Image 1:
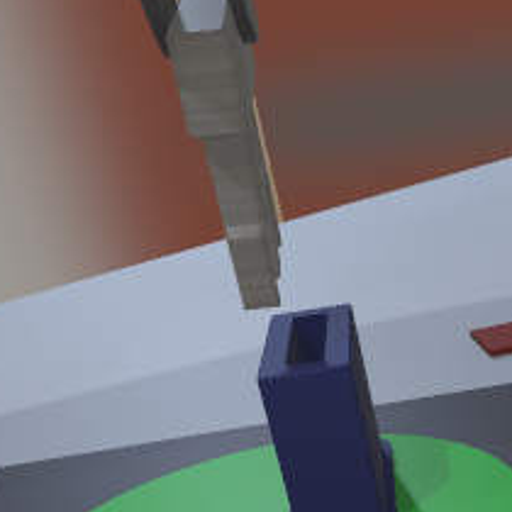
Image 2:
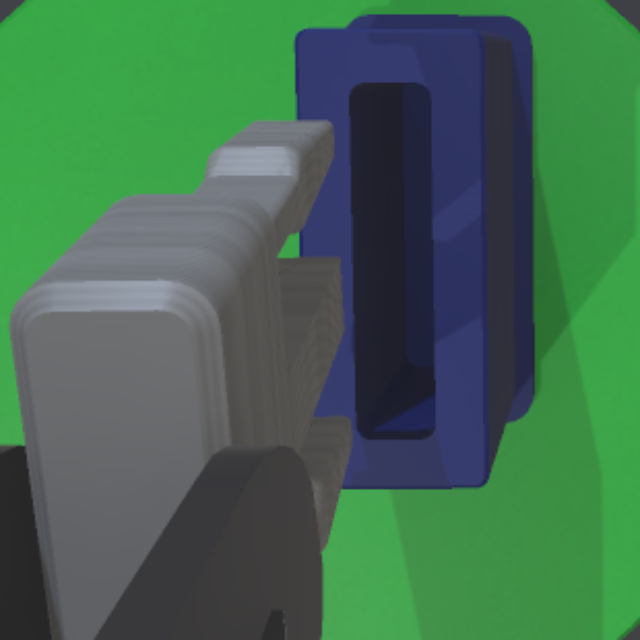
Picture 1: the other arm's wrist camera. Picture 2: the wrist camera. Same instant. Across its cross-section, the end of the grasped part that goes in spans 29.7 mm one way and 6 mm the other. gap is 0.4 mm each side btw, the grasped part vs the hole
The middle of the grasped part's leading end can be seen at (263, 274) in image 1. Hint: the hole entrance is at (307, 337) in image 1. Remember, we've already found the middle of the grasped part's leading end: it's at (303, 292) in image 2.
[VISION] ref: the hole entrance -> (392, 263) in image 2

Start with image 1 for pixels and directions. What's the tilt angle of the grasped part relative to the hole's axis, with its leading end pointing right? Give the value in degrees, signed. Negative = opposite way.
-1.4

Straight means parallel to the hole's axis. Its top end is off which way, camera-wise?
Toward the camera.

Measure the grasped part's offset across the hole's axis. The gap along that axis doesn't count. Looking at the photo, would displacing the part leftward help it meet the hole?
No

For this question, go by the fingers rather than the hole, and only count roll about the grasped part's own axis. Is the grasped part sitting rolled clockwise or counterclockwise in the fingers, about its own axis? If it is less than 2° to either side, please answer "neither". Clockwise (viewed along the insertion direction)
neither
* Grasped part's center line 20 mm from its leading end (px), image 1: (238, 159)
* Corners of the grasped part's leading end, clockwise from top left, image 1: (248, 244), (282, 240), (280, 306), (243, 310)
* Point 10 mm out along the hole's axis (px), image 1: (294, 282)
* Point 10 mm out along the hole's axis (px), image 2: (372, 282)
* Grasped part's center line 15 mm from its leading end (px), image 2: (264, 374)
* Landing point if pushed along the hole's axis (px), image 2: (336, 267)
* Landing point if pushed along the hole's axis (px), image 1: (280, 342)

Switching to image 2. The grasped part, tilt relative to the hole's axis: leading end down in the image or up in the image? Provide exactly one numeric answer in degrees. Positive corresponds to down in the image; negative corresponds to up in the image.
-11.4

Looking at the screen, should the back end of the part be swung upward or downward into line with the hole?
upward

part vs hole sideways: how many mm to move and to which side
4.8 mm, right

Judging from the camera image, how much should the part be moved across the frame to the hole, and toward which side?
4.8 mm toward the right
